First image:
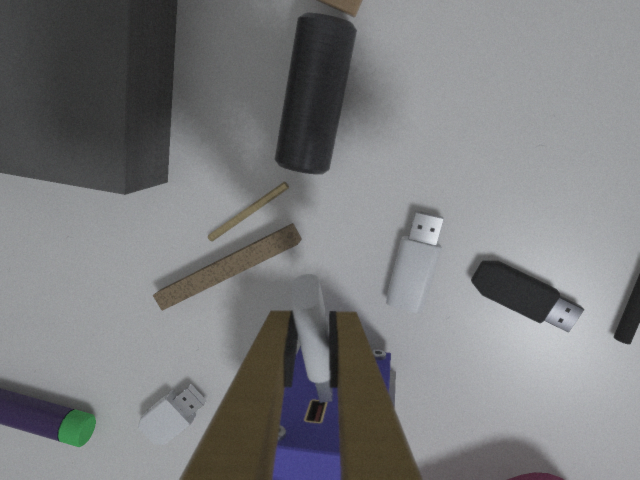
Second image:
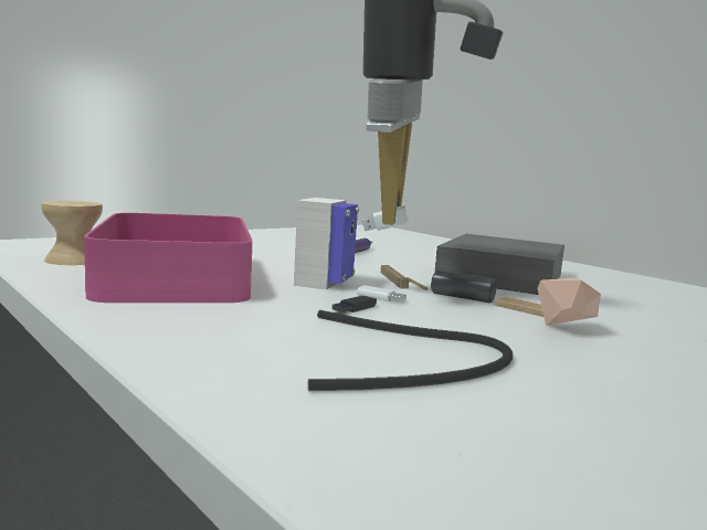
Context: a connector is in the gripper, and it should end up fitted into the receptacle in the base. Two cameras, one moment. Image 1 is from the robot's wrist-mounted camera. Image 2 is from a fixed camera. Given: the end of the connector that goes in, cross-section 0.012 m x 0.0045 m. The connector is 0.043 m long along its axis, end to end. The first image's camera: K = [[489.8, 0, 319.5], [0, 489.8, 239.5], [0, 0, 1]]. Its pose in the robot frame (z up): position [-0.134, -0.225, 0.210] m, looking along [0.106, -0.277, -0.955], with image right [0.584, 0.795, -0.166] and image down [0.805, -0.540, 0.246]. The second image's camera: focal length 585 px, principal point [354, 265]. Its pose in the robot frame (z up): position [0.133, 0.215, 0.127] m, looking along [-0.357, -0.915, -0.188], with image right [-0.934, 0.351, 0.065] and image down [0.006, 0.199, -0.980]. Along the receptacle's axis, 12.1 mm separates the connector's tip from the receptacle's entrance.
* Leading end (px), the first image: [325, 388]
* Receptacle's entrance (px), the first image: [316, 411]
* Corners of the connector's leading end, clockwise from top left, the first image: [319, 375], [331, 374], [332, 401], [319, 403]
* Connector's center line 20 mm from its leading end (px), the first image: [317, 346]
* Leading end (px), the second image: [363, 225]
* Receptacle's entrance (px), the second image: [352, 227]
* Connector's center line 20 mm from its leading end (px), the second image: [383, 219]
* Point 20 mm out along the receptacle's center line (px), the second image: [372, 229]
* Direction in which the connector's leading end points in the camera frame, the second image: [-0.95, 0.22, 0.21]
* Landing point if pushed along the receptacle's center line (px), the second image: [351, 223]
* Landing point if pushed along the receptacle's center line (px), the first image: [325, 419]
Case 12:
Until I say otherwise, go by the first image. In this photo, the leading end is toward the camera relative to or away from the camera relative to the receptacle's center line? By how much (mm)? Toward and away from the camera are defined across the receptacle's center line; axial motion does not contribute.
Toward, 4.7 mm
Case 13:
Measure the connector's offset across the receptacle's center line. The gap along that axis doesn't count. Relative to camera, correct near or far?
Far
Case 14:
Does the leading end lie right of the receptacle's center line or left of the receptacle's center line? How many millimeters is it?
Right, 3.3 mm
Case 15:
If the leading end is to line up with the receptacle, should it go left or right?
Left
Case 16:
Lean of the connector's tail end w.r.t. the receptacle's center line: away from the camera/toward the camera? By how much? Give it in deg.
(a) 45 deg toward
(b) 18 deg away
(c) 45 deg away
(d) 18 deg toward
d
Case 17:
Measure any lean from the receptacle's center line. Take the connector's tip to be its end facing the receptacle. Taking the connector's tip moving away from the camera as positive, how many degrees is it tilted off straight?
18°
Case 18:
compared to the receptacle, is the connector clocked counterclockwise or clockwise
counterclockwise
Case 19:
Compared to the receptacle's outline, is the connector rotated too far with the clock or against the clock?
against
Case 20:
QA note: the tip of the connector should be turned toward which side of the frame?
Left
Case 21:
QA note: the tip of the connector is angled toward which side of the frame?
Right
